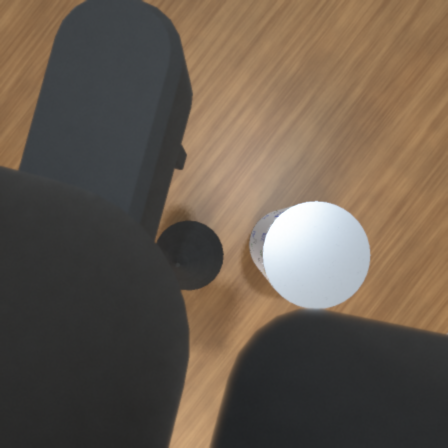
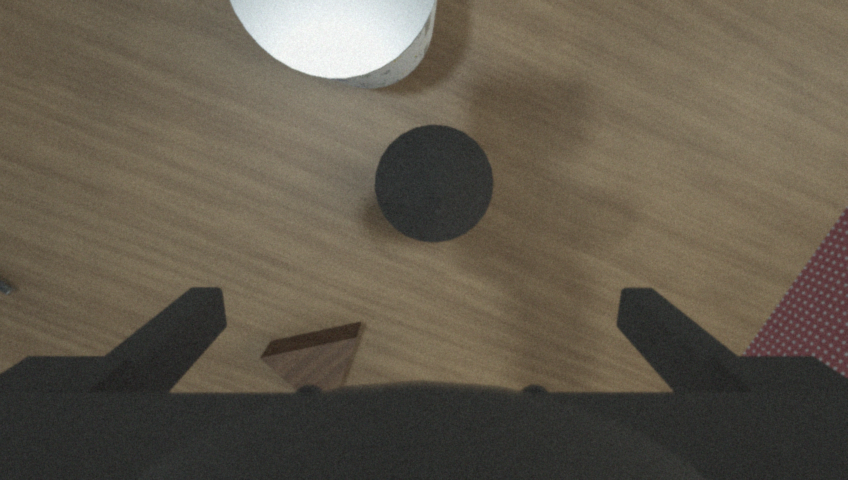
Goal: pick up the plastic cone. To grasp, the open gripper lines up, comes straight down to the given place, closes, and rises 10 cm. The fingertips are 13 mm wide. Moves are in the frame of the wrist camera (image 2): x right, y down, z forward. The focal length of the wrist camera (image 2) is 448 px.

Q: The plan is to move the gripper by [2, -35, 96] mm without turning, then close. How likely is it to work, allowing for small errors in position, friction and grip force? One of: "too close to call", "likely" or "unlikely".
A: too close to call

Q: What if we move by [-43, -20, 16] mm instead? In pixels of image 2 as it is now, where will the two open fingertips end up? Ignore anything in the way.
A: [111, 234] and [458, 235]

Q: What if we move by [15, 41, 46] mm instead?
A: [318, 397] and [604, 397]

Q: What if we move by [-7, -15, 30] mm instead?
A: [243, 251] and [559, 252]

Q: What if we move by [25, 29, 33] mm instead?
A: [338, 375] and [647, 374]
